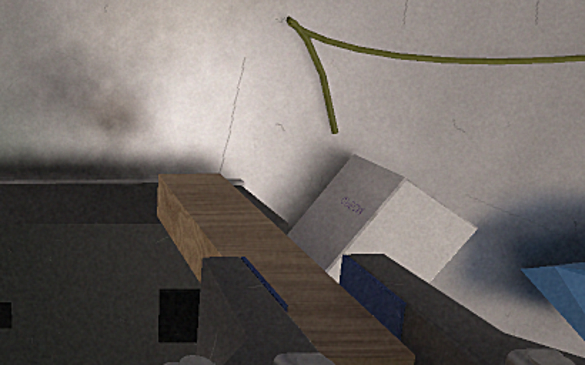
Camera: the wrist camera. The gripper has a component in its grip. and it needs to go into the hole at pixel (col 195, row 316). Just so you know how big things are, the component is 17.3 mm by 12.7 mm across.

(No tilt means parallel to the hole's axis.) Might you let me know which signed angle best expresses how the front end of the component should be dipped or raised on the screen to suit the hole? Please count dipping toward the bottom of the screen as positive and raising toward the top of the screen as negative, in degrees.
+3.1°
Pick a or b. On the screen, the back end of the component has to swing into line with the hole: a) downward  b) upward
b
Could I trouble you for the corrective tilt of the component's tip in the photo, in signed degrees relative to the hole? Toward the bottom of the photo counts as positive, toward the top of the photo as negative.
+3.1°
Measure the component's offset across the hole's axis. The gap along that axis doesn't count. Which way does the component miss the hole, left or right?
left
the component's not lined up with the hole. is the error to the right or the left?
to the left
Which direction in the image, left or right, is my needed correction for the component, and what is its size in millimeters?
Right, 5.5 mm
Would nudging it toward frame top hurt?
Yes
